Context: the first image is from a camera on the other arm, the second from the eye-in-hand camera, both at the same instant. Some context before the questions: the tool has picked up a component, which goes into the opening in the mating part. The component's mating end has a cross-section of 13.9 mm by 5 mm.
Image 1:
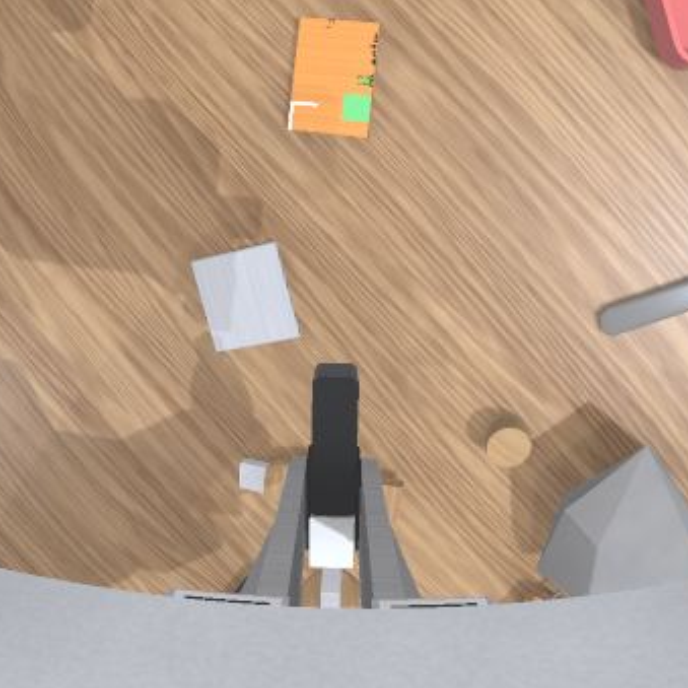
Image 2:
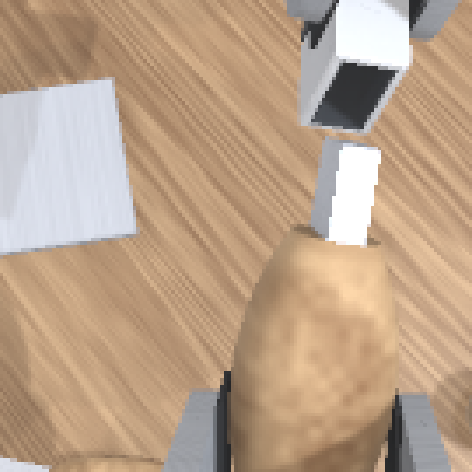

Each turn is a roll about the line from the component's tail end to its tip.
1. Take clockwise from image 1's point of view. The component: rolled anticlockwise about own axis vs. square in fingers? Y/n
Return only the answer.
yes
